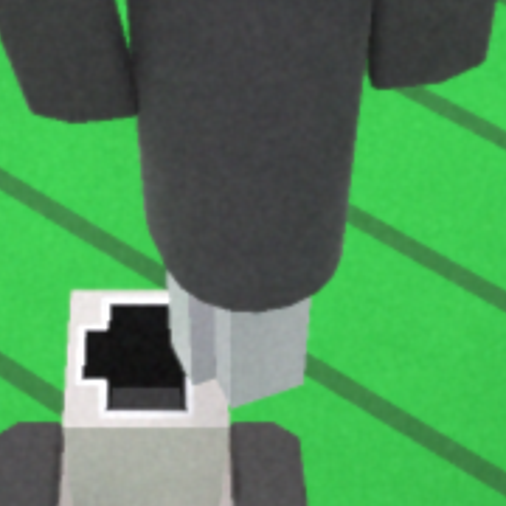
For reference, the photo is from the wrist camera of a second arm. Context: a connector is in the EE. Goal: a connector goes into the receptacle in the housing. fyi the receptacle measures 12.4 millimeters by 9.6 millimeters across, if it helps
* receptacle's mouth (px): (146, 355)
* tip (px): (240, 346)
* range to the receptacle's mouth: 9.6 cm
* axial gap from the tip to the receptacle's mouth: 5 mm
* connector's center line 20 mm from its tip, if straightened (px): (258, 188)
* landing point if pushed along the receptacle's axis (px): (236, 375)
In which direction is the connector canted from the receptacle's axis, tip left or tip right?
right
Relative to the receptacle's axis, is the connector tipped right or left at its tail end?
left
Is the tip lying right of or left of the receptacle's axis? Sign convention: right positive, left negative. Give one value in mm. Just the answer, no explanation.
8
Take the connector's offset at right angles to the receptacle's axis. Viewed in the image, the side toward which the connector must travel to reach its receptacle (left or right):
Left
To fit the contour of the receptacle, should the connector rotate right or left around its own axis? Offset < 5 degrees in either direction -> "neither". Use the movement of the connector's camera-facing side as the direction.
left
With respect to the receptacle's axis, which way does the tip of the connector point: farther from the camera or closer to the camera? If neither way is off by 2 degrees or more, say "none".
none
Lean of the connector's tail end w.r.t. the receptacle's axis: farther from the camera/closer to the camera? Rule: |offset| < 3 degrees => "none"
none
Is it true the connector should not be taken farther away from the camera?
No
